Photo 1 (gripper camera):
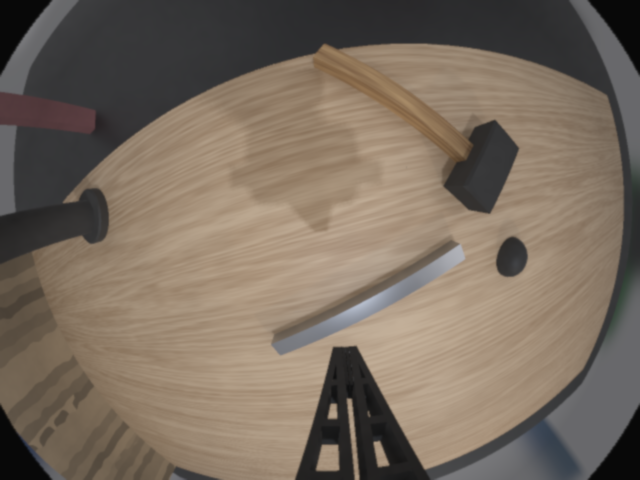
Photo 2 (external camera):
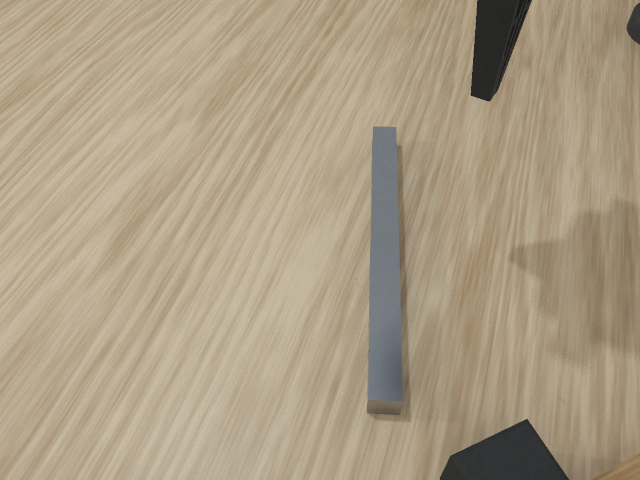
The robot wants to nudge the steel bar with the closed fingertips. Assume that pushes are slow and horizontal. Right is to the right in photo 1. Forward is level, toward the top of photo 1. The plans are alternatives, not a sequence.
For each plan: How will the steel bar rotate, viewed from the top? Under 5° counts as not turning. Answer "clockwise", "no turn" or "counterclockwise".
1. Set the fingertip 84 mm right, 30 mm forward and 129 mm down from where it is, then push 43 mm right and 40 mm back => clockwise
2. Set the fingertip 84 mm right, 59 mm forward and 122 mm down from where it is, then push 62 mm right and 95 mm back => clockwise
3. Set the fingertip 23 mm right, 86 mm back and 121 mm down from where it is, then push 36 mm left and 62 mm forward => clockwise
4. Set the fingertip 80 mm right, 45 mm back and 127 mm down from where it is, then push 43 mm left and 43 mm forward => counterclockwise
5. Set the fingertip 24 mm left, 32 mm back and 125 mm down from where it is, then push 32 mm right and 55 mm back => counterclockwise
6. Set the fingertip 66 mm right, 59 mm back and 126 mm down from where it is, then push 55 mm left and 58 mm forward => counterclockwise
